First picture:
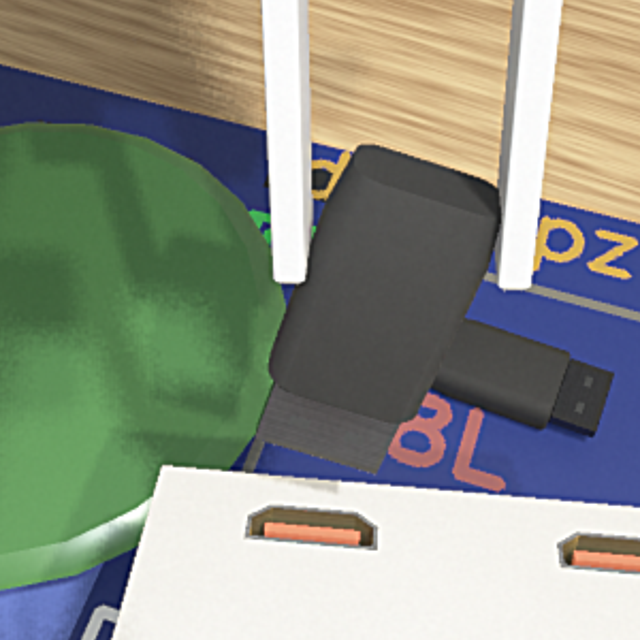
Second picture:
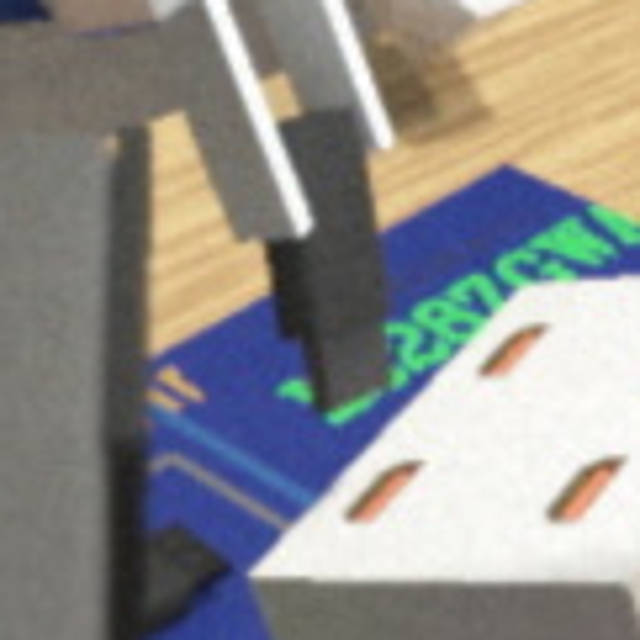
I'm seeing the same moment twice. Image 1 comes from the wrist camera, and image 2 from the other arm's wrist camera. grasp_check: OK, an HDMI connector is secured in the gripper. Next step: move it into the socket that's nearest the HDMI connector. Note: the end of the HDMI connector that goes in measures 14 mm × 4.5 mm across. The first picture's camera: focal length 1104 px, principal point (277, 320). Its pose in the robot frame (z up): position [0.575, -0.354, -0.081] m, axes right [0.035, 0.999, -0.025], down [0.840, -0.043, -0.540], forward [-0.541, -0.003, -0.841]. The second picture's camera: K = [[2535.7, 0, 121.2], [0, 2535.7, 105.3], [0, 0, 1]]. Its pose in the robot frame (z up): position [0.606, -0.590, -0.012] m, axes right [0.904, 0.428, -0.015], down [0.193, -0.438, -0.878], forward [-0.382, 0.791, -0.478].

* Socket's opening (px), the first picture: (312, 526)
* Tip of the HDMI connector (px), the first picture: (316, 444)
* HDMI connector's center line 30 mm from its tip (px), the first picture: (410, 223)
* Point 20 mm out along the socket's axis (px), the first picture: (318, 393)
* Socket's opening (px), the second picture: (381, 491)
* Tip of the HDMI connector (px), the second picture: (349, 400)
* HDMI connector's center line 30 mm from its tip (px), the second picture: (308, 158)
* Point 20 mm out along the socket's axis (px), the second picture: (330, 348)
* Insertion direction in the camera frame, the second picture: [0.34, 0.91, 0.25]
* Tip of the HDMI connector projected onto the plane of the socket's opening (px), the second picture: (381, 491)
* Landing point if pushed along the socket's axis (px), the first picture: (312, 526)
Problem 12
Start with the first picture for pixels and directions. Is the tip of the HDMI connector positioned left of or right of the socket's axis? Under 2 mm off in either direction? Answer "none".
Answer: none
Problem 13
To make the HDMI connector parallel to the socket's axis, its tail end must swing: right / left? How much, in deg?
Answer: Left, 15°
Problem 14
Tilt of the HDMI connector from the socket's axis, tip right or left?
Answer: Left
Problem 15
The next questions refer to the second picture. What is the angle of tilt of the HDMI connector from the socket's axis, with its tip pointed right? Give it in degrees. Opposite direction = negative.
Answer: -10
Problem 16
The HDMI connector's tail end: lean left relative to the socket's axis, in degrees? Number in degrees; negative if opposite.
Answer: -10
